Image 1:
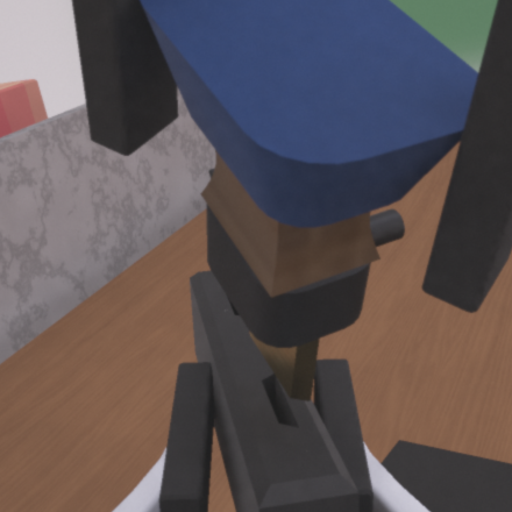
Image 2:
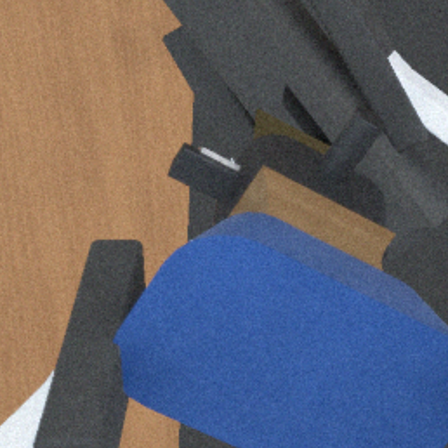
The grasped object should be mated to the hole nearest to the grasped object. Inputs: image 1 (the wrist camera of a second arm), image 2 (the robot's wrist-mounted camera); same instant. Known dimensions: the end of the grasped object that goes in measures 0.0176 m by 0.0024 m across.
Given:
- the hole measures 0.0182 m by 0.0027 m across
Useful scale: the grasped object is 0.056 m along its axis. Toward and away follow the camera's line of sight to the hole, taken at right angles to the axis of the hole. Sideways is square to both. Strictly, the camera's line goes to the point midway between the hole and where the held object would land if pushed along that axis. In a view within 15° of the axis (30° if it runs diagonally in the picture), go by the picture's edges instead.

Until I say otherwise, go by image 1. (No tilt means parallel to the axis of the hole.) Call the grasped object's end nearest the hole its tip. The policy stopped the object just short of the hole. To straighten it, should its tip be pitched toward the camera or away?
Its tip should be pitched toward the camera.

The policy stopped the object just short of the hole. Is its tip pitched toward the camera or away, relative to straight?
Its tip is pitched away from the camera.

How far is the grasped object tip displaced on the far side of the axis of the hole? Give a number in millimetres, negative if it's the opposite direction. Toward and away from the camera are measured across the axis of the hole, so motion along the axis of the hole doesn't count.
0.0

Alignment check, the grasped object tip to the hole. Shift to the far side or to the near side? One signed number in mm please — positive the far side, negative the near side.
0.0

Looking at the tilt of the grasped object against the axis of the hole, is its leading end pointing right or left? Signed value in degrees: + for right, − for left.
-4

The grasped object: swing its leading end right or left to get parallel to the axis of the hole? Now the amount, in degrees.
4 degrees right

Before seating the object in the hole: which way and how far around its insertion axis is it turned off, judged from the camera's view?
counterclockwise 16°
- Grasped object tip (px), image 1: (275,363)
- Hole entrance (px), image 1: (277,399)
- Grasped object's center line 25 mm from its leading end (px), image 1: (285,246)
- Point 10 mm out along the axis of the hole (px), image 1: (275,341)
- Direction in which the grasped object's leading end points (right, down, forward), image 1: [-0.05, 0.70, 0.71]
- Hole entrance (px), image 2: (314,132)
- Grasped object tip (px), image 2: (301,138)
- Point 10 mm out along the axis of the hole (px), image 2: (294,141)
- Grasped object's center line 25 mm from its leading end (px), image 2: (300,226)
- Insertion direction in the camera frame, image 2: [0.26, -0.11, 0.96]
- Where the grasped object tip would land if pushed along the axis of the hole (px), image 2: (313,133)
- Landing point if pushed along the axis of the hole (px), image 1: (277,399)
